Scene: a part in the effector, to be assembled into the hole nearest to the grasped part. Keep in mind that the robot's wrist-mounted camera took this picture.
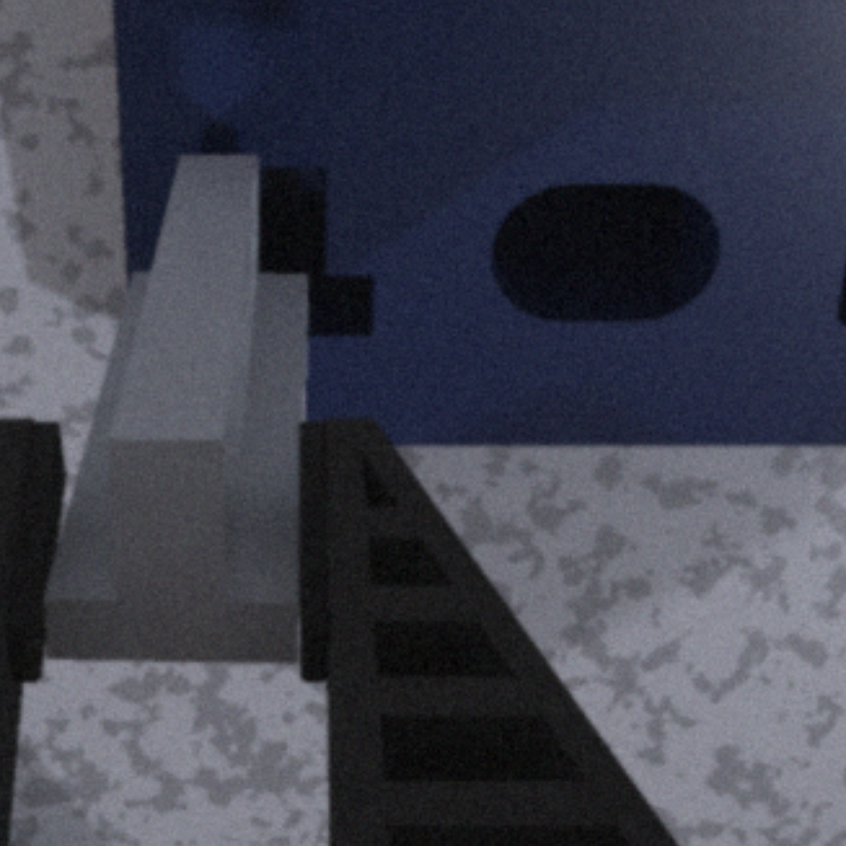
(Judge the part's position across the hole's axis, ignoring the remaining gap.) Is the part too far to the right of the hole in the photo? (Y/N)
N
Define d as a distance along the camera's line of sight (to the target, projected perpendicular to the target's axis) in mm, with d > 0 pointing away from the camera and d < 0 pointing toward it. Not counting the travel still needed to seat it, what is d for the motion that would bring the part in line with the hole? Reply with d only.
3.5
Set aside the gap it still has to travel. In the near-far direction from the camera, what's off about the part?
It's too near the camera.
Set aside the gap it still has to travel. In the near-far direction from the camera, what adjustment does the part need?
Move it farther from the camera.
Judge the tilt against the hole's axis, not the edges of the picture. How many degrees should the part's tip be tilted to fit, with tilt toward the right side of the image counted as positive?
-2°
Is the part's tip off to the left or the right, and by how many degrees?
The right, 2°
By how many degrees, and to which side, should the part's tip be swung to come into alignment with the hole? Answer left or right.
2 degrees, left
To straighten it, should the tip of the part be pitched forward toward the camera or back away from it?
The tip should be pitched forward toward the camera.
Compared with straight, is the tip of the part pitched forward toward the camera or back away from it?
The tip is pitched back away from the camera.
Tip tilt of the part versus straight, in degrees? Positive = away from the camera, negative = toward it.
+6°
